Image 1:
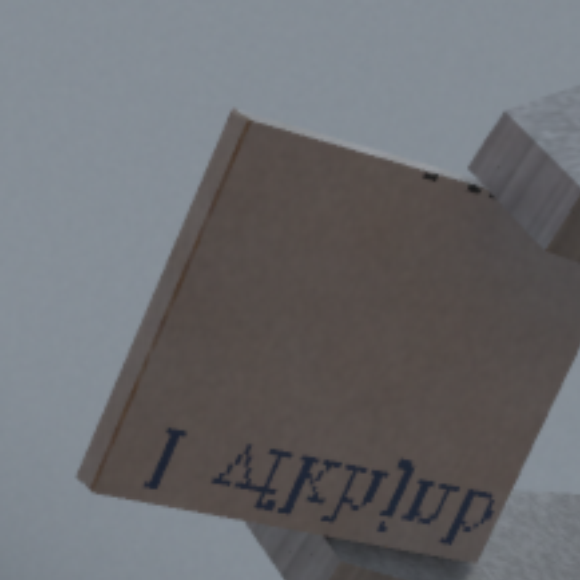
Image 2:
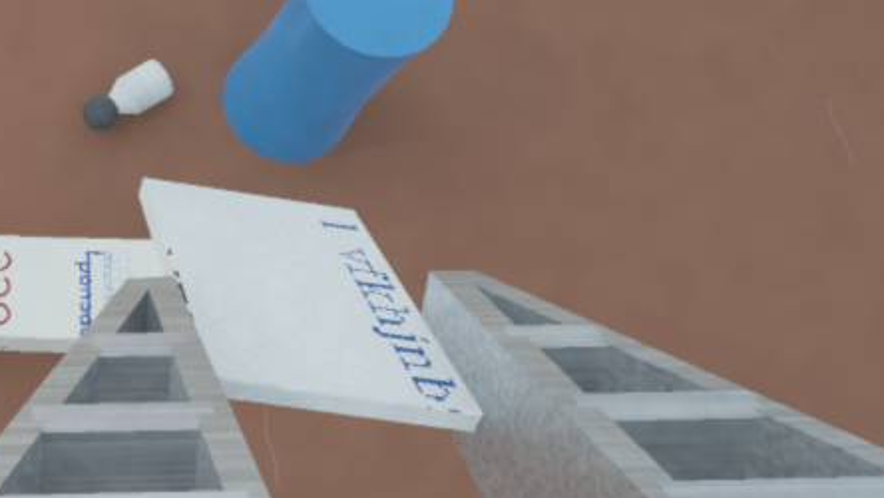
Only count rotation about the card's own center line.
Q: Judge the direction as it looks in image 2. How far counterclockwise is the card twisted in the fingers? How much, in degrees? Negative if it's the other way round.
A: -11
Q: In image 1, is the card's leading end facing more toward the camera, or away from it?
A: toward
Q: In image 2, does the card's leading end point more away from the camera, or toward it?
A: away
